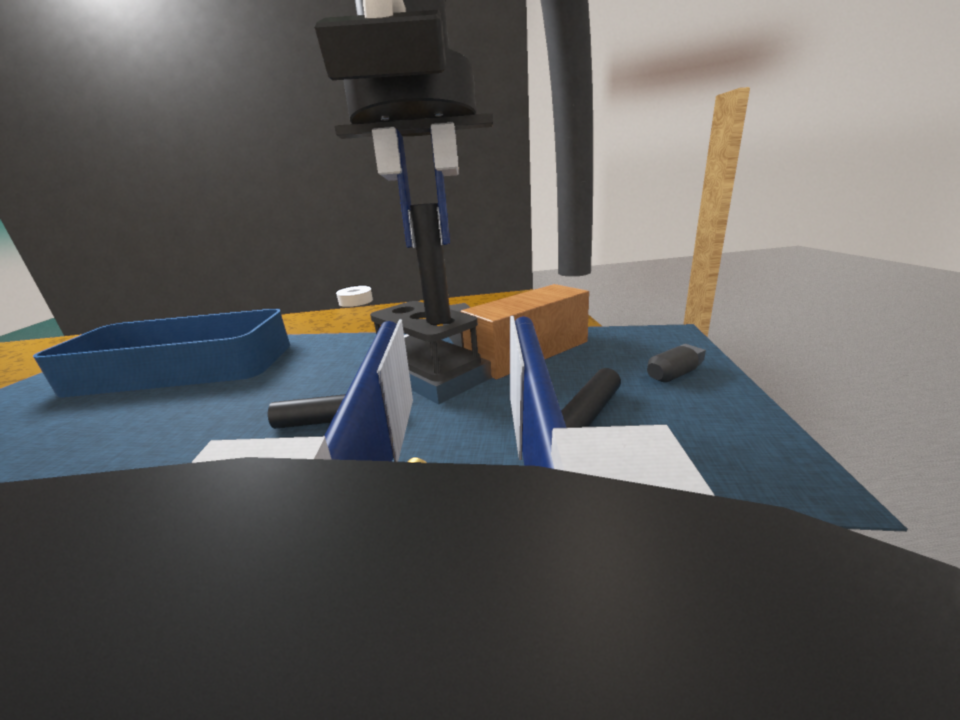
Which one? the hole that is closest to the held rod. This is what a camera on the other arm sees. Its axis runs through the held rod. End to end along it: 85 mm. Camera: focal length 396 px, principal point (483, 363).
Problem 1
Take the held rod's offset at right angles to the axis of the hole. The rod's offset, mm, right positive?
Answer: -3 mm
